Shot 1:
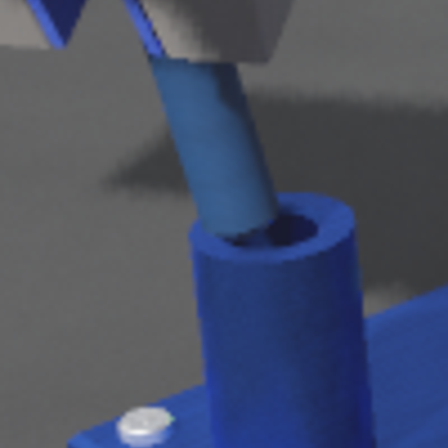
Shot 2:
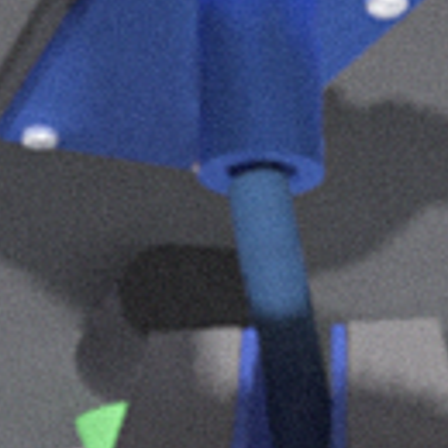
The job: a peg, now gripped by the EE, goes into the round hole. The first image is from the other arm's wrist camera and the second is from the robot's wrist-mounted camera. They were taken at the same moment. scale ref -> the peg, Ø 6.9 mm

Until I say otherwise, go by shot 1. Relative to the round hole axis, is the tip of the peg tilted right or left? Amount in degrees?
Right, 10°
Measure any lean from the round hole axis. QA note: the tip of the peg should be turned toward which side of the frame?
Left
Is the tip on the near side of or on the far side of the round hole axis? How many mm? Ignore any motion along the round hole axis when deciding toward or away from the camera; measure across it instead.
Near side, 5 mm
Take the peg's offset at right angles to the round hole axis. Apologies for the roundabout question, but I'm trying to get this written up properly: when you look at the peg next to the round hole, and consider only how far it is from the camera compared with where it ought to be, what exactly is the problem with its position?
It's too close to the camera
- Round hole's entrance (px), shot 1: (272, 226)
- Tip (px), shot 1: (244, 228)
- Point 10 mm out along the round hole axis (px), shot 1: (261, 121)
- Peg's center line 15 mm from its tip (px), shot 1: (195, 72)
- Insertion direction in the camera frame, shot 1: [0.07, 0.93, 0.35]
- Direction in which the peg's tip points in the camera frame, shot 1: [0.25, 0.90, 0.36]
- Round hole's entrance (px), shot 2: (261, 175)
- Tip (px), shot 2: (256, 176)
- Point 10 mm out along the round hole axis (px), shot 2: (262, 257)
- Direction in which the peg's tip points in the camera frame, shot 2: [-0.20, -0.91, 0.36]
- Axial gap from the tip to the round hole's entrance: 2 mm
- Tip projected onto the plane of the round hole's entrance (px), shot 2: (255, 158)
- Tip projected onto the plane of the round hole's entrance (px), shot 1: (247, 251)
